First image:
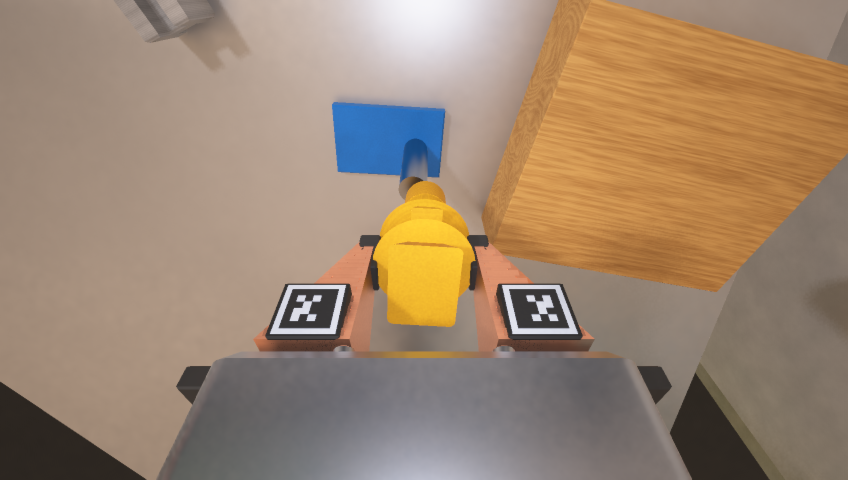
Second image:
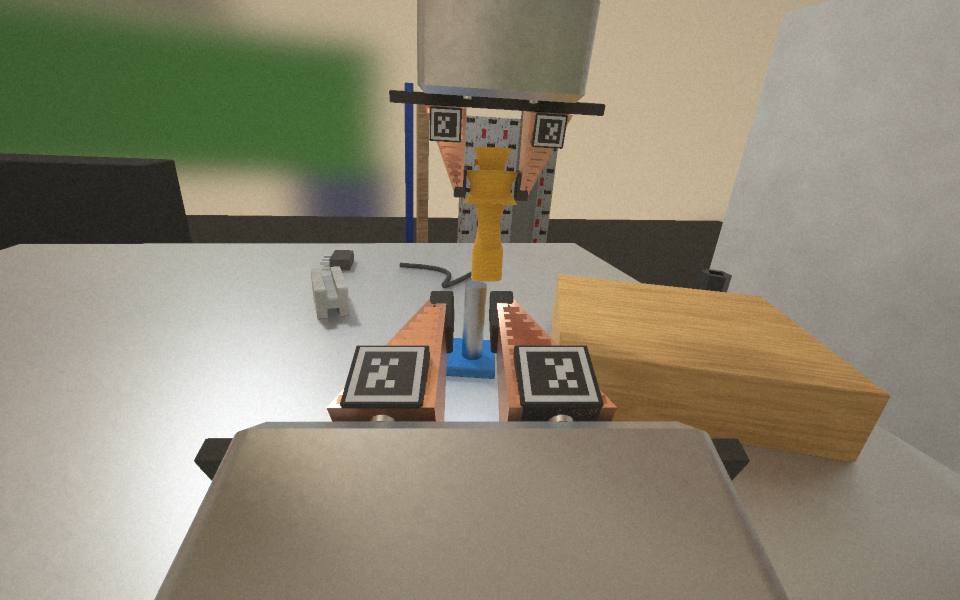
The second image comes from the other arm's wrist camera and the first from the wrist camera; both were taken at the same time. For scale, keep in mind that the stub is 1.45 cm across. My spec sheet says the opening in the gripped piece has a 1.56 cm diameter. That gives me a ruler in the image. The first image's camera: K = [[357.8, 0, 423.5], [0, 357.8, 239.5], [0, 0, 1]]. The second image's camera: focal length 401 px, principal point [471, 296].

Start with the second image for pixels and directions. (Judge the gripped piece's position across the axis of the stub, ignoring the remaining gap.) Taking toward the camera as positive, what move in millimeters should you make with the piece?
-3 mm
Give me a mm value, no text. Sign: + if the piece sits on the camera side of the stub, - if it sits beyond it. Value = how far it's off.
3
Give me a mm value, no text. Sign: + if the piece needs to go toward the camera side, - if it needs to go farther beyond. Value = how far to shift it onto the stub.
-3
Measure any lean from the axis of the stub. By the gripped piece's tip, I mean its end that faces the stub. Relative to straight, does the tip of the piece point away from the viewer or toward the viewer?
toward
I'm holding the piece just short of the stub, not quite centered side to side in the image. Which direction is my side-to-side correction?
Leftward.
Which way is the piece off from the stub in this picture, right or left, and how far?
Right, 6 mm
